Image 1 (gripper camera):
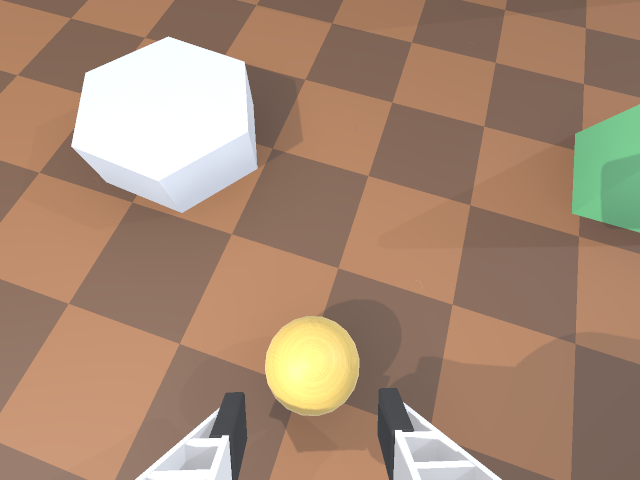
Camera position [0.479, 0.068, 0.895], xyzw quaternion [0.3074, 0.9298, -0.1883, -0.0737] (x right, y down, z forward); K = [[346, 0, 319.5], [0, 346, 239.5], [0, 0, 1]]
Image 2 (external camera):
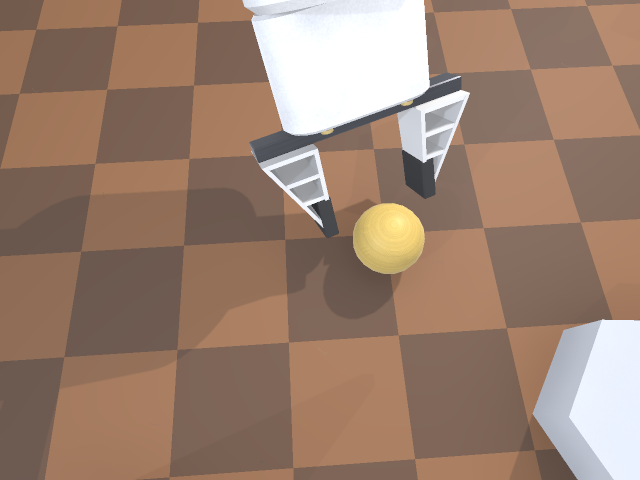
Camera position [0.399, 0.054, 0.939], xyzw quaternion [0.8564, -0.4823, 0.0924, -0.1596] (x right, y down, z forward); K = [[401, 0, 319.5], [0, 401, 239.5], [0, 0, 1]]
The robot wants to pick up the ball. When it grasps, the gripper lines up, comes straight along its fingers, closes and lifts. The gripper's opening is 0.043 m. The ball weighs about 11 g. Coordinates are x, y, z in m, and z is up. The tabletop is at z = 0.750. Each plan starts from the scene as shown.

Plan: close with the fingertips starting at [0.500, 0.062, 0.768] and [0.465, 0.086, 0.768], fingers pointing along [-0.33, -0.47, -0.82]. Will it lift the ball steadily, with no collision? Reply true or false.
false

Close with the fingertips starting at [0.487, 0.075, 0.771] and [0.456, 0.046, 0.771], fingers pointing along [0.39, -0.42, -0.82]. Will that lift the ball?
Yes

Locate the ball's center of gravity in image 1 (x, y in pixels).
[312, 363]
